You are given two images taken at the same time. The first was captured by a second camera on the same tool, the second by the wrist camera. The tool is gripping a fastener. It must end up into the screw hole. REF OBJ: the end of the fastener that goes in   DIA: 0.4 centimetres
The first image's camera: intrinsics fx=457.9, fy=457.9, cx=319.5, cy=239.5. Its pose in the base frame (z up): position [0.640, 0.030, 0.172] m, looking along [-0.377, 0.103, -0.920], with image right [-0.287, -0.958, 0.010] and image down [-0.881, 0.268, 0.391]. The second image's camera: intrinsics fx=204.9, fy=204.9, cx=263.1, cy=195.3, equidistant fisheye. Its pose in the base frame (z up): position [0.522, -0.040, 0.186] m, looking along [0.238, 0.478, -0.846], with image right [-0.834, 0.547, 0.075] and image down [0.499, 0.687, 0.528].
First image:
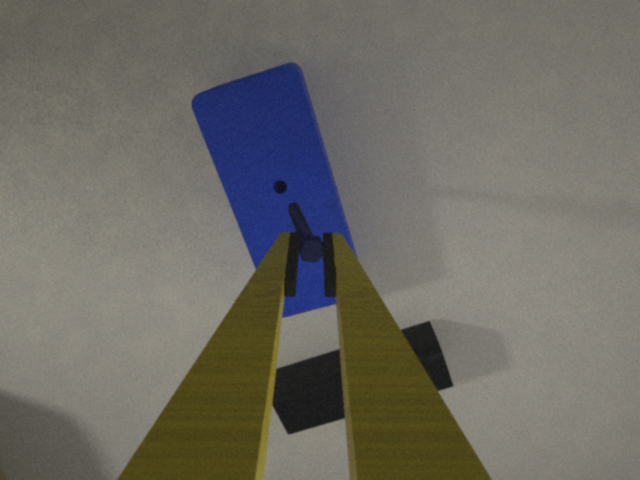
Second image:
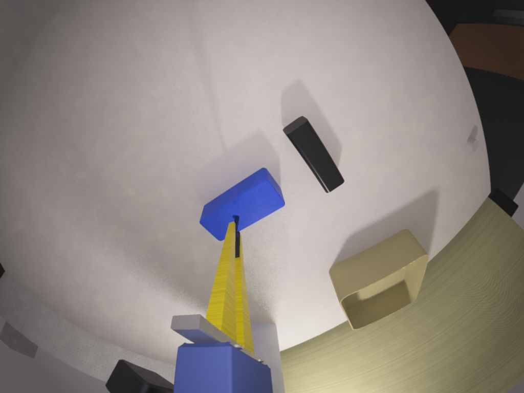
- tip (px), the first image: [293, 207]
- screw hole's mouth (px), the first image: [279, 187]
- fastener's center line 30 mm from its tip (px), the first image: [310, 246]
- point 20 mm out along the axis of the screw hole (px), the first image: [275, 206]
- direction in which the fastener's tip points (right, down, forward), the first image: [-0.19, -0.39, 0.90]
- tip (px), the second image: [237, 217]
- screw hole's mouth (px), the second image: [234, 216]
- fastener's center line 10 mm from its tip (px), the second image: [236, 222]
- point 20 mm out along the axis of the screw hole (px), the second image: [234, 230]
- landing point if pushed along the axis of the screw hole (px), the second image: [237, 212]
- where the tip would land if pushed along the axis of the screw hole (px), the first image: [294, 200]

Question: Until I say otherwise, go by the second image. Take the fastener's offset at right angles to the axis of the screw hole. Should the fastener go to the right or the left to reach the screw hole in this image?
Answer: The left

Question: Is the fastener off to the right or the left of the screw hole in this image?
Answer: The right

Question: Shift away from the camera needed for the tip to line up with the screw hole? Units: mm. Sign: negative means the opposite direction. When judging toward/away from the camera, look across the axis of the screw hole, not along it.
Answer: 6

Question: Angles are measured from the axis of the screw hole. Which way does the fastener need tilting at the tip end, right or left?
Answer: Left

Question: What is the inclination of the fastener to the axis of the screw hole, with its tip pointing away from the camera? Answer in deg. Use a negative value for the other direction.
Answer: 10

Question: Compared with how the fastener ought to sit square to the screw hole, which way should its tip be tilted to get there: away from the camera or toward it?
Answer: Toward it

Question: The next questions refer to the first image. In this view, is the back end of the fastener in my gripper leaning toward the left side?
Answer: No
